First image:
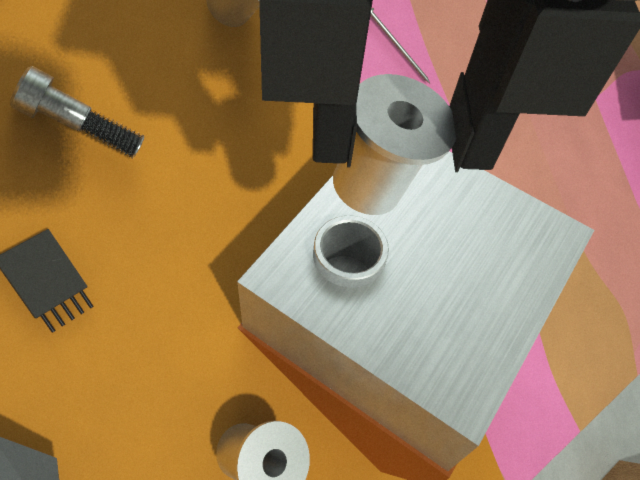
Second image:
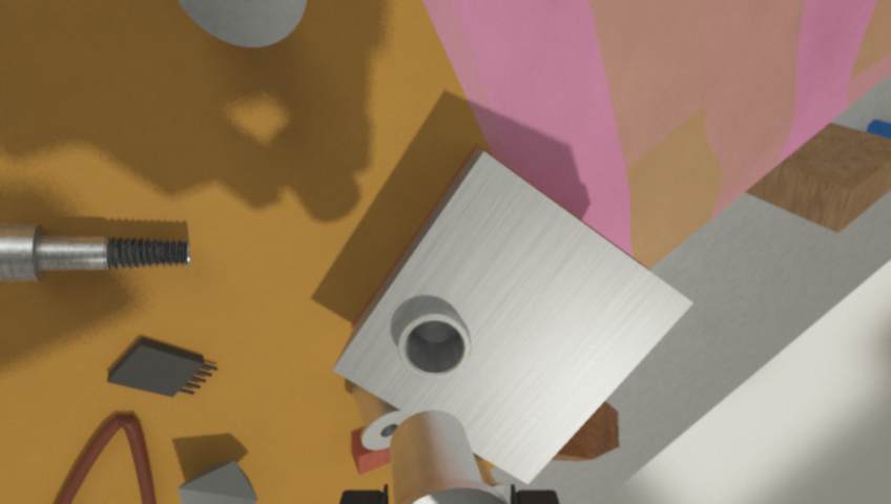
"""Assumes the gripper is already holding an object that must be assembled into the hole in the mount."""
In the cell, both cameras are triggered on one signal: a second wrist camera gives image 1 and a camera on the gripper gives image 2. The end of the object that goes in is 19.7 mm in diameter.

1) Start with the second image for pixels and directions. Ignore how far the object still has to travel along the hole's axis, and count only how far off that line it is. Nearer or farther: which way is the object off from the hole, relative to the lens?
Farther
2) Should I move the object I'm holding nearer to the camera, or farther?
I should move it nearer.
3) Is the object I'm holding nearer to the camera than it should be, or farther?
It's farther than it should be.
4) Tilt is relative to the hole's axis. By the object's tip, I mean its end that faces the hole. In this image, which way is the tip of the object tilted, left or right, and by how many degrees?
Left, 11 degrees
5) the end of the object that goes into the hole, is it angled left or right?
left
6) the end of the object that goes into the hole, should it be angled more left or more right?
right
